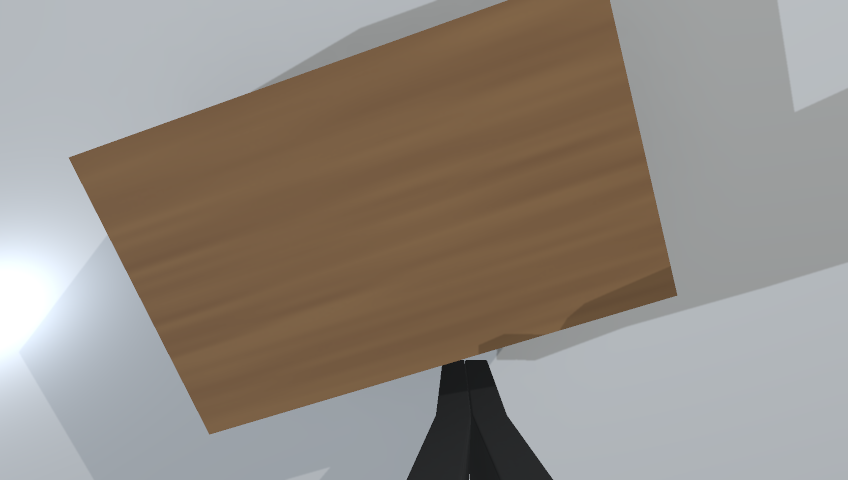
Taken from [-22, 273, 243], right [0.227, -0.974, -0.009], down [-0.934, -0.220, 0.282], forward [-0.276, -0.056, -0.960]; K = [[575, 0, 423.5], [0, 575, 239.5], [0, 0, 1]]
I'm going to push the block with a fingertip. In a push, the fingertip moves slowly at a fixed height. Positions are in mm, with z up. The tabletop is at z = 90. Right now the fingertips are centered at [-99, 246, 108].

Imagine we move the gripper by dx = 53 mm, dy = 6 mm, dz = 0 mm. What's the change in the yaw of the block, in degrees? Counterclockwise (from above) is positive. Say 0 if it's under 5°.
29
